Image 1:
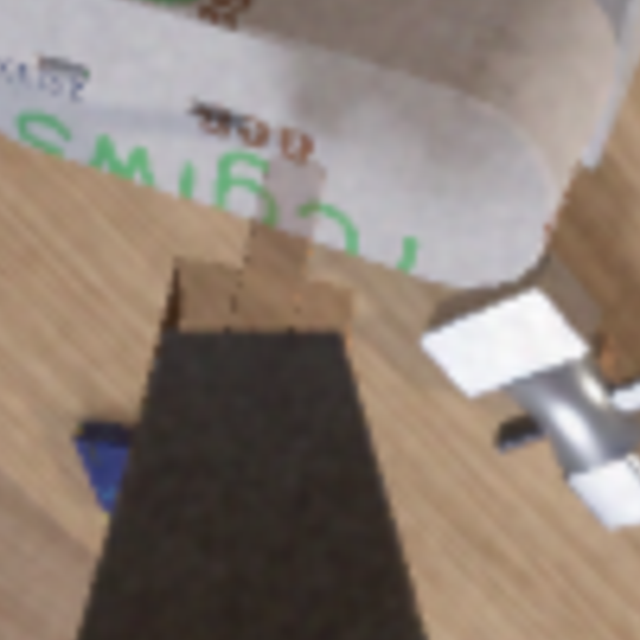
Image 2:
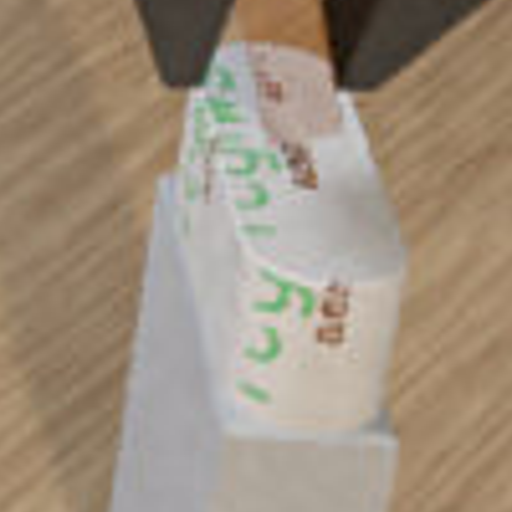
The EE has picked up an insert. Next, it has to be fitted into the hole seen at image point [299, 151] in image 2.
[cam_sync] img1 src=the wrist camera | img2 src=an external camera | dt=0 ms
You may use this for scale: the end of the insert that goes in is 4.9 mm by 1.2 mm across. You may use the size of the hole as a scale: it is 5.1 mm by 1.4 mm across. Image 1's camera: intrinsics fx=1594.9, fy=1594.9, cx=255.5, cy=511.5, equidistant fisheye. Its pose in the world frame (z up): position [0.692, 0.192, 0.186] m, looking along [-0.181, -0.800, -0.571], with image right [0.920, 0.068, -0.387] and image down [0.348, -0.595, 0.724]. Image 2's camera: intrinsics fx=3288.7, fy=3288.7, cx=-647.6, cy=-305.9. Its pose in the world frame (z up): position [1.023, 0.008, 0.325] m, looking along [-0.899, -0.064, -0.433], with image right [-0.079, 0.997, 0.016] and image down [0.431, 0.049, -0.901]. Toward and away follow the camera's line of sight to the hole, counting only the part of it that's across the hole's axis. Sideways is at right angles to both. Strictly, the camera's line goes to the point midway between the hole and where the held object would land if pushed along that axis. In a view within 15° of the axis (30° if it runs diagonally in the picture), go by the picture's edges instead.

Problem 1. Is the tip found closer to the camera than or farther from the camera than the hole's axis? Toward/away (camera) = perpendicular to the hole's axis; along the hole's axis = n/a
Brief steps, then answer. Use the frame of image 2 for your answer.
Image 2: tip at (311,173), hole at (299,151)
Image 1: tip at (298,160), hole at (215,114)
Let g be the gap along the axis, d the offset away from image 2's camera, and s the offset to the right in image 2
s ≈ 1.9 mm
In image 2 it looks -2.6 mm out along the axis: 0.85 g + 0.53 d = -2.6
In image 1 it looks 7.7 mm across the axis (right is positive): -0.99 d - 0.16 s = 7.7
Solving: g = 2.0 mm, d = -8.1 mm
Answer: Closer
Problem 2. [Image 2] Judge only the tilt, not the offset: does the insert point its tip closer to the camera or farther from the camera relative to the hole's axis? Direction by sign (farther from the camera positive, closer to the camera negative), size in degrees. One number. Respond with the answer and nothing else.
+16
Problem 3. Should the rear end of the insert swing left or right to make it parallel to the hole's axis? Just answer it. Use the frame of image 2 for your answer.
Right
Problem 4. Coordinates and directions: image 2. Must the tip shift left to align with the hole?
Yes
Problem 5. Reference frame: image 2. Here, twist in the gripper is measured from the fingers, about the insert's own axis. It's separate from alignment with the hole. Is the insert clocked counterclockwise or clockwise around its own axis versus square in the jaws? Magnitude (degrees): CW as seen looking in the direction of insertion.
Hard to tell from this view: somewhere between 25° clockwise and 5° counterclockwise. A closer look or another angle would help.
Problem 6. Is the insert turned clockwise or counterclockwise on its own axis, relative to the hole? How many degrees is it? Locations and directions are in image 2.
Can't tell exactly from this view: probably between 21° clockwise and 10° counterclockwise. I'd look again from closer, or from another side.
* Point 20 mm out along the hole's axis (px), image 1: (110,262)
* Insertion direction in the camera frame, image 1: [0.39, -0.72, 0.57]
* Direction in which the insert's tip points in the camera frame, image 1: [0.20, -0.92, 0.33]
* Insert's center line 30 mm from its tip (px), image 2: (278,5)
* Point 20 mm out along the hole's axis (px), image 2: (321,19)
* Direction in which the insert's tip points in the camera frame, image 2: [0.30, 0.77, 0.56]
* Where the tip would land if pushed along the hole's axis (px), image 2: (309,187)
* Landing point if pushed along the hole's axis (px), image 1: (307,146)
